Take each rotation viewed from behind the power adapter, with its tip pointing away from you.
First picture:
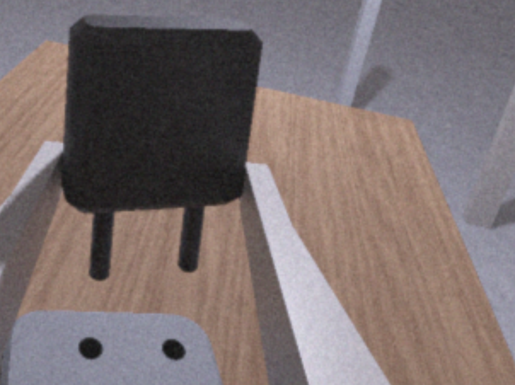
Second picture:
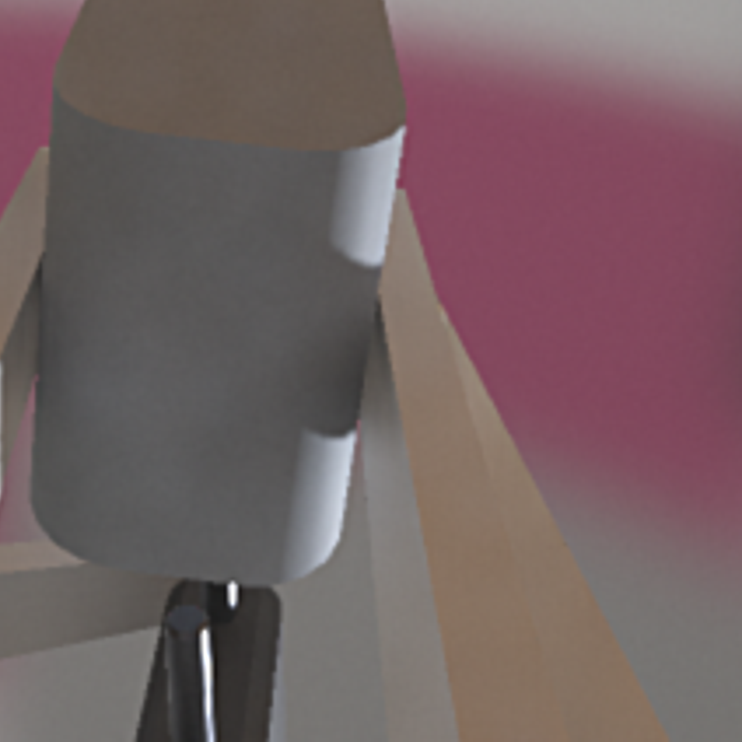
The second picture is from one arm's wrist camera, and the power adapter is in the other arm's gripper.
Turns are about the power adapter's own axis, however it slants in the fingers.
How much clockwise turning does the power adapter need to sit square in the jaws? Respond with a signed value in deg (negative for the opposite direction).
18

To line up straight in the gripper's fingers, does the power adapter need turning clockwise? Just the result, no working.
Yes
